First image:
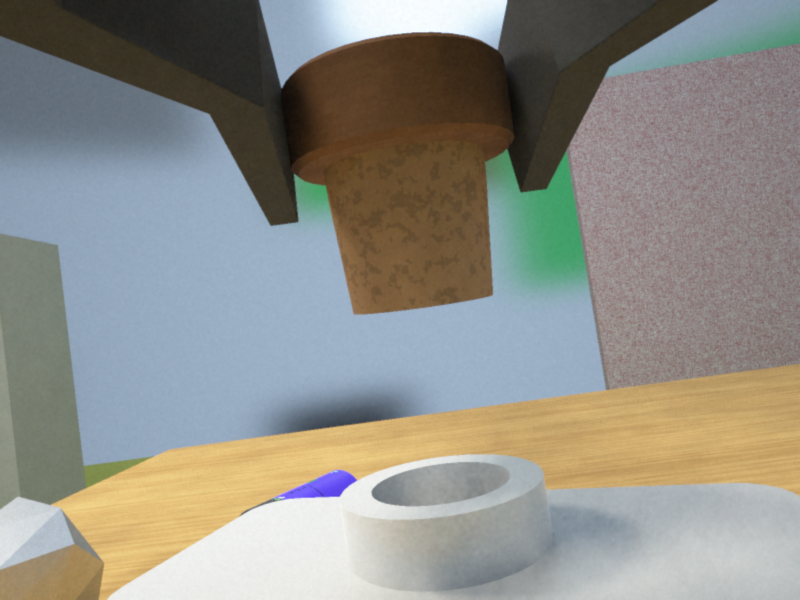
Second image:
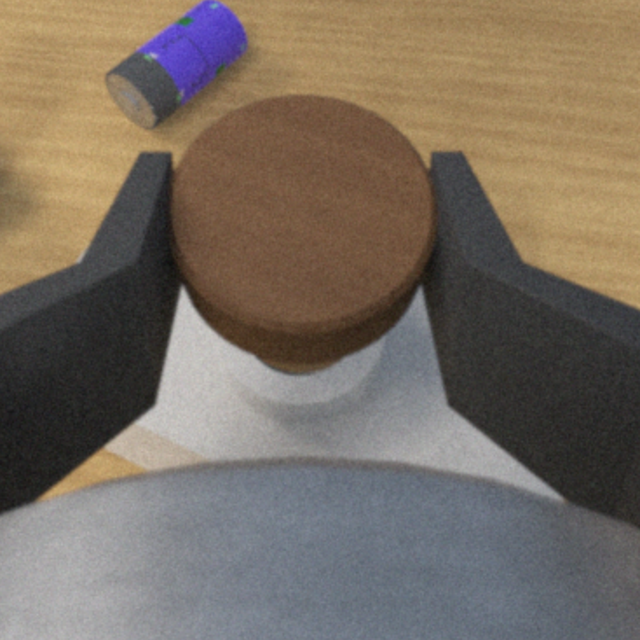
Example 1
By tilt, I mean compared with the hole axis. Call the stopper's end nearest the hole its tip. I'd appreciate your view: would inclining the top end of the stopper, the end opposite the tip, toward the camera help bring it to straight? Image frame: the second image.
No
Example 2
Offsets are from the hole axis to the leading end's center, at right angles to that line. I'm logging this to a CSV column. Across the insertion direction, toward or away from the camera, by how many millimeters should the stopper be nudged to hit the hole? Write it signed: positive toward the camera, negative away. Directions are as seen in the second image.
-14.2
